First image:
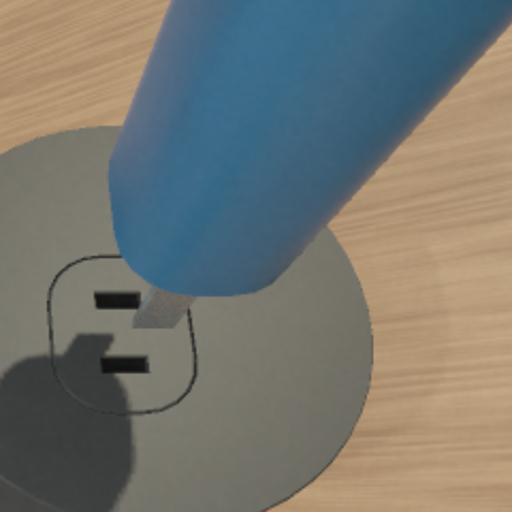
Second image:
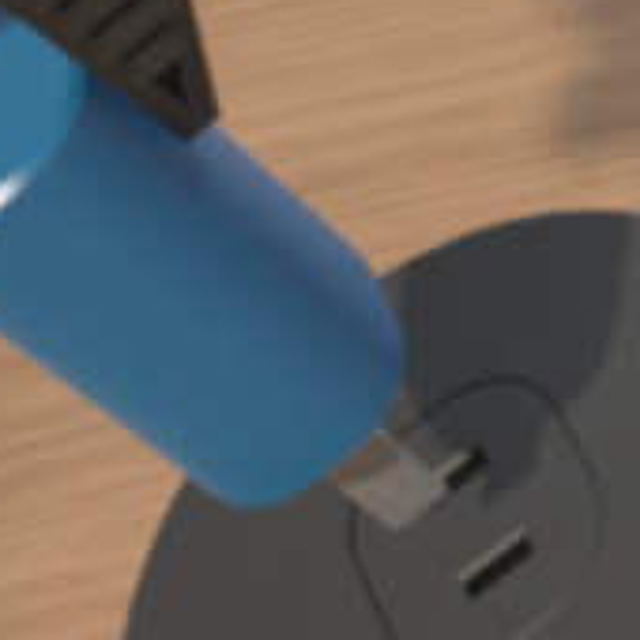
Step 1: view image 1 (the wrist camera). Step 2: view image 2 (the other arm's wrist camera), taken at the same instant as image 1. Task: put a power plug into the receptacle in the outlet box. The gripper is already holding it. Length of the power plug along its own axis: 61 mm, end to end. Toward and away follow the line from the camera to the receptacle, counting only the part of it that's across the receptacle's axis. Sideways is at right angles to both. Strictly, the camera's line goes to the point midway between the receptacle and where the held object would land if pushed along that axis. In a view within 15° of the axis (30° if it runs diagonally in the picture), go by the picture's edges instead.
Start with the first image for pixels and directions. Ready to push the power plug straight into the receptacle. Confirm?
Yes. It's lined up and straight, so slide it straight in.
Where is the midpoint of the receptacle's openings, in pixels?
(121, 331)
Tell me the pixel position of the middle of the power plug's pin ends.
(147, 289)
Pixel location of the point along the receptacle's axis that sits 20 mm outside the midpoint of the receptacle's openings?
(167, 255)
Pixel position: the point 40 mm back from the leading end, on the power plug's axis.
(305, 29)
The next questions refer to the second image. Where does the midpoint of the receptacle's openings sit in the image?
(473, 521)
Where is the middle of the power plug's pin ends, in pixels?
(400, 463)
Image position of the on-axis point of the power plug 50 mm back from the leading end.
(44, 174)
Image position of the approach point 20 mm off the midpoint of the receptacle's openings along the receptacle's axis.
(350, 422)
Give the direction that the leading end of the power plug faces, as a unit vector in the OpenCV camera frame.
[0.41, 0.41, 0.81]
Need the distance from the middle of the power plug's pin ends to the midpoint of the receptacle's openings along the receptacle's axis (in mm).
12.0 mm
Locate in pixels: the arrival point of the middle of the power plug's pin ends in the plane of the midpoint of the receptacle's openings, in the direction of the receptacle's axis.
(472, 521)
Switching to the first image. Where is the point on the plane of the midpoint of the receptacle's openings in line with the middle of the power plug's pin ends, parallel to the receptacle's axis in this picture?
(121, 331)
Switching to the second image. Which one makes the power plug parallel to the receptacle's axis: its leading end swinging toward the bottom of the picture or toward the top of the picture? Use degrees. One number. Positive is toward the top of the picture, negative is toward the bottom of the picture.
0
